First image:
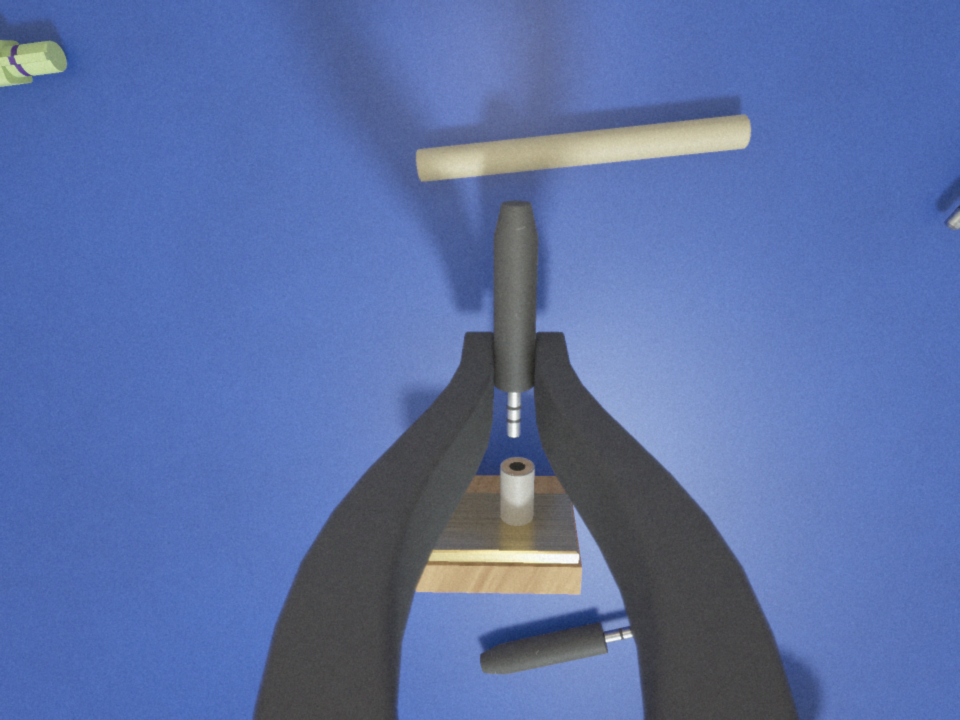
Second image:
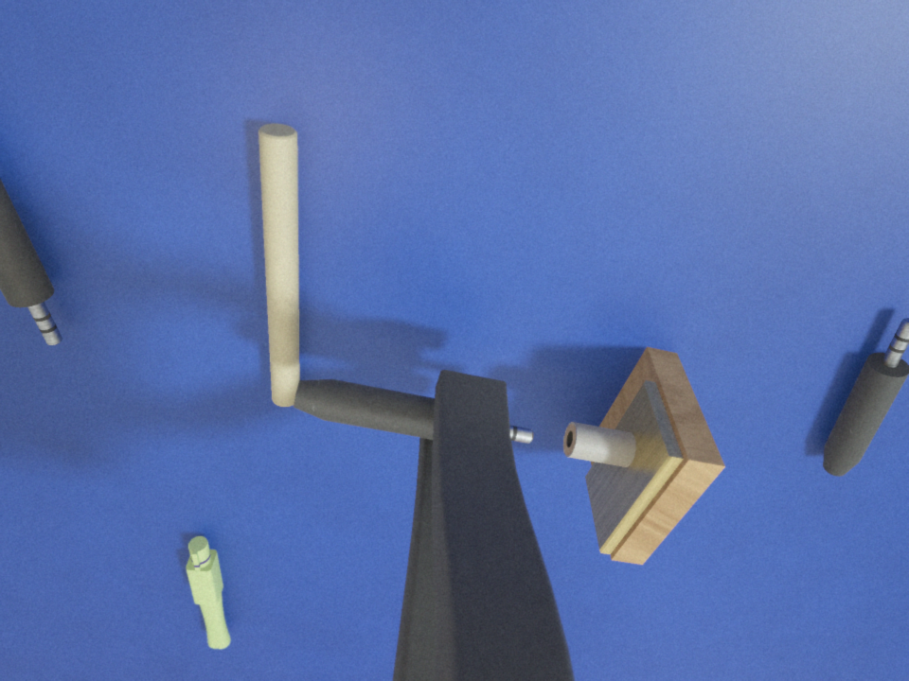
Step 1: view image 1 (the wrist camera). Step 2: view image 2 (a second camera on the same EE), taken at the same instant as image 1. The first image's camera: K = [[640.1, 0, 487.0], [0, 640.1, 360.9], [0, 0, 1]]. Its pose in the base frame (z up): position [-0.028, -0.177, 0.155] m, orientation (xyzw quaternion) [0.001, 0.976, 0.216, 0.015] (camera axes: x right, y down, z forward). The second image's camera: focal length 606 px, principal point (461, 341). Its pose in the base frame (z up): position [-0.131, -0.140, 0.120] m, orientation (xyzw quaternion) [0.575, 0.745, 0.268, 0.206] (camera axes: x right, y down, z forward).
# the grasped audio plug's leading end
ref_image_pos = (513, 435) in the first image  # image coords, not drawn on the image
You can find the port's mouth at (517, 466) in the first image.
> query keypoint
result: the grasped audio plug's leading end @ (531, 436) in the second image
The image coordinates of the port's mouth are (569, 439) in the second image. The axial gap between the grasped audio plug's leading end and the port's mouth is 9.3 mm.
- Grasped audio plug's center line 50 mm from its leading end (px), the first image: (515, 229)
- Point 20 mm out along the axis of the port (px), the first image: (518, 395)
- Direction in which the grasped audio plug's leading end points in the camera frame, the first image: [0.01, 0.91, 0.42]
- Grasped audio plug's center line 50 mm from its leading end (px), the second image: (320, 398)
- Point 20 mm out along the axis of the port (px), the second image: (489, 424)
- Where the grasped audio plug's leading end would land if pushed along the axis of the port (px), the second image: (568, 443)
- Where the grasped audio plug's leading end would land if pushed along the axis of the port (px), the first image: (513, 467)
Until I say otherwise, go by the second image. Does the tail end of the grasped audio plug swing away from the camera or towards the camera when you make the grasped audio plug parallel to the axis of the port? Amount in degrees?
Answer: 0 deg
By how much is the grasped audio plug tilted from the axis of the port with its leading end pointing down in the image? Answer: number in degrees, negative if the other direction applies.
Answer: 0
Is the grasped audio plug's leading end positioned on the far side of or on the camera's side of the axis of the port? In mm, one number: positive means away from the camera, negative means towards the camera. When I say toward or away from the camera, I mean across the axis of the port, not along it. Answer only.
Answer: 1
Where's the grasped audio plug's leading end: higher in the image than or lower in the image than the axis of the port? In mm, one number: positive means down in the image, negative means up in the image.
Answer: 1
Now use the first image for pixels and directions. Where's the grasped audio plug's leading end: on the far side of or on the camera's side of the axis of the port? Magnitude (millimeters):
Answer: 0 mm
